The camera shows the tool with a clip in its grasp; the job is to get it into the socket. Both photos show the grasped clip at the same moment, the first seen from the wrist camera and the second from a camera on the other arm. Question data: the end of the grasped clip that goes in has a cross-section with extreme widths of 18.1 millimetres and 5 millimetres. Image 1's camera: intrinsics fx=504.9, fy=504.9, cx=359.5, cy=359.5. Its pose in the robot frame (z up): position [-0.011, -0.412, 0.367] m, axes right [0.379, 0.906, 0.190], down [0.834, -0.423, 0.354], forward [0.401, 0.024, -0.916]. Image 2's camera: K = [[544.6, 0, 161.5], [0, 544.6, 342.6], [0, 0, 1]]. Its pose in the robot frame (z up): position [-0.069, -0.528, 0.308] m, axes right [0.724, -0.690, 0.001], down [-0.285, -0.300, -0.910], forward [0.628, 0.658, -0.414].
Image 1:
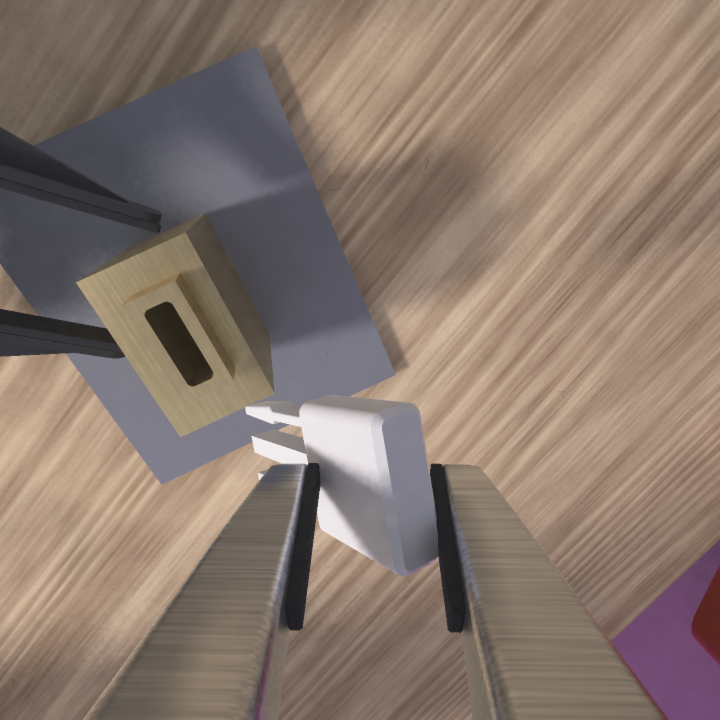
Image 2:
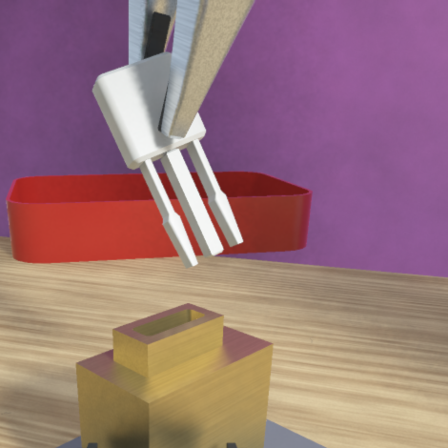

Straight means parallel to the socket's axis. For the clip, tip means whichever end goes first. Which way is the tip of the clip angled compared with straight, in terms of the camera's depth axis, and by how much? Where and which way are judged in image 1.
Away from the camera, 24°

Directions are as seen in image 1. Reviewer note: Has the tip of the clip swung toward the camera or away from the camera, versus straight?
The tip has swung 24° away from the camera.

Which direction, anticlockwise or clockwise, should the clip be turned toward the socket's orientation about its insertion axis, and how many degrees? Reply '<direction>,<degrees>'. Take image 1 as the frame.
anticlockwise,20

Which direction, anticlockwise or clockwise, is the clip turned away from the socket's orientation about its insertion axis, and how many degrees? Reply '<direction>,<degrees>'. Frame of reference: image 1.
clockwise,20

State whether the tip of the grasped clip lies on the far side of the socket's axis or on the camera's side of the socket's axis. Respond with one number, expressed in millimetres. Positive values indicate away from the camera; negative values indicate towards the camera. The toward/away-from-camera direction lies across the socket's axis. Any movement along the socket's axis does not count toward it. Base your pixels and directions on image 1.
15.1

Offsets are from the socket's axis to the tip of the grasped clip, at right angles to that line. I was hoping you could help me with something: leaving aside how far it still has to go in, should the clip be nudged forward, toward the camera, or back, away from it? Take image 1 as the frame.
forward

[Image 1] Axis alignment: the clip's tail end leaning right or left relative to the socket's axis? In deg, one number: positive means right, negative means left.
17

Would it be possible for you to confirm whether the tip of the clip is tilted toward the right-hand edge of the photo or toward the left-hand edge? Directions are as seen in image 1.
It is tilted toward the left-hand edge.

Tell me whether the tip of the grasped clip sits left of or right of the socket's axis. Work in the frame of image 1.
Right

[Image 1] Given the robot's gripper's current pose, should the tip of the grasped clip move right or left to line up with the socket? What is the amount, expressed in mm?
19.9 mm left

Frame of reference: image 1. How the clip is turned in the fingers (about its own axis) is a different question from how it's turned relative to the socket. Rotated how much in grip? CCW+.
+11°

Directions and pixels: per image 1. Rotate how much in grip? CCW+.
-11°

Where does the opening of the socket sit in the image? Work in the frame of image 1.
(180, 345)

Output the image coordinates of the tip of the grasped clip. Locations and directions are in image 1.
(263, 440)

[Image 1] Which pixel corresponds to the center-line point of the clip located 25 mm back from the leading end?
(317, 458)

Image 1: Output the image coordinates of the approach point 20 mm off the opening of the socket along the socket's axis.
(164, 382)

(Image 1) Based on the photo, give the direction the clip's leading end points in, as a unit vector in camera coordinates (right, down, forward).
[-0.54, 0.01, 0.84]

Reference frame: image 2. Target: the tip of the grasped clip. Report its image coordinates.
(214, 255)

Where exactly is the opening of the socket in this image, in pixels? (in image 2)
(169, 321)

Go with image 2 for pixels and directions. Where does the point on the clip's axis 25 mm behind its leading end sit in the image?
(174, 166)

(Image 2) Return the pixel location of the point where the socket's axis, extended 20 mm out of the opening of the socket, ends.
(170, 238)

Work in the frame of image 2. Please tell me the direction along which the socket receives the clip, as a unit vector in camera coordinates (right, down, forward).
[0.00, 0.91, 0.41]

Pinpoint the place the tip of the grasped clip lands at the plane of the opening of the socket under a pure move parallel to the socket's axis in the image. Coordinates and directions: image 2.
(213, 291)

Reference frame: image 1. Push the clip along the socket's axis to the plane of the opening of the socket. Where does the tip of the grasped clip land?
(262, 418)

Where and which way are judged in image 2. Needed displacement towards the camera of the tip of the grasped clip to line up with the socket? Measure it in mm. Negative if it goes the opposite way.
22.5

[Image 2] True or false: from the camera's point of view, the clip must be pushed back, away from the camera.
False
